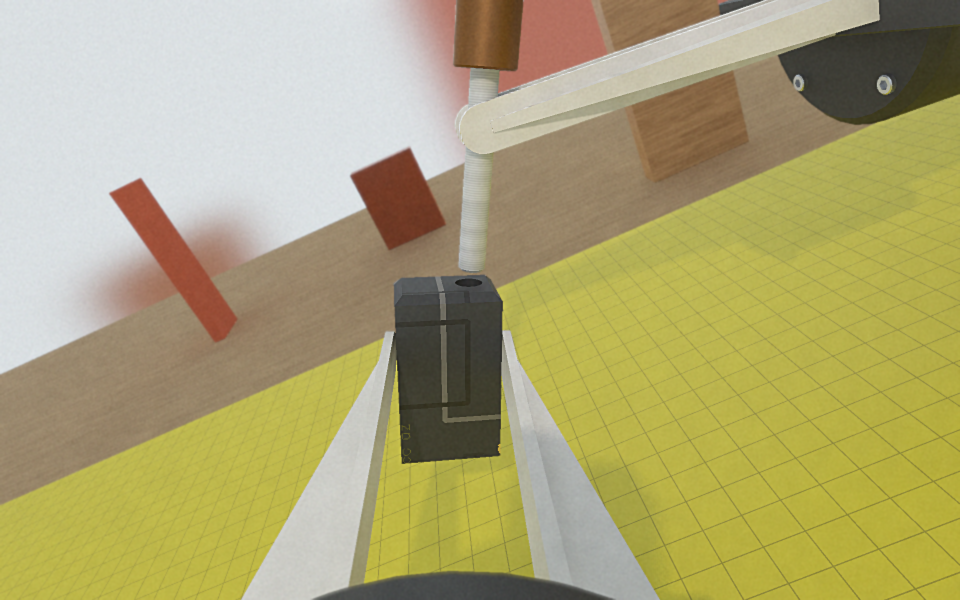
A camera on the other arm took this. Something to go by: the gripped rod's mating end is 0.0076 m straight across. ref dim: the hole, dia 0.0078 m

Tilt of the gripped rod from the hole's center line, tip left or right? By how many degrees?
4° left
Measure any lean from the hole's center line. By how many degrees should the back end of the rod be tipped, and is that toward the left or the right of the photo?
4°, toward the left.
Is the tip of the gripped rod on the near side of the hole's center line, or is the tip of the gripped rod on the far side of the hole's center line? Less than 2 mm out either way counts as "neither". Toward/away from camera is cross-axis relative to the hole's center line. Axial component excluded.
Far side
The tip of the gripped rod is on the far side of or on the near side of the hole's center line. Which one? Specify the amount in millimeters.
3.5 mm to the far side
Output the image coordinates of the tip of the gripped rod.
[471, 269]
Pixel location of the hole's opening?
[468, 282]
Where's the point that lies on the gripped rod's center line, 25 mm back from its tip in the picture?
[477, 182]
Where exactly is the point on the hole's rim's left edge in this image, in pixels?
[454, 282]
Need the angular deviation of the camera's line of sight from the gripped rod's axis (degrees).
73
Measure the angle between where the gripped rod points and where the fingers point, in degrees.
68
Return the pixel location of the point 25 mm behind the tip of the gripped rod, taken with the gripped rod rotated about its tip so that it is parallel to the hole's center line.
[471, 181]
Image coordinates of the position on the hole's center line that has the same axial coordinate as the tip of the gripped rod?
[468, 273]
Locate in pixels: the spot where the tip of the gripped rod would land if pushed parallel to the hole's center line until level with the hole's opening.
[471, 278]
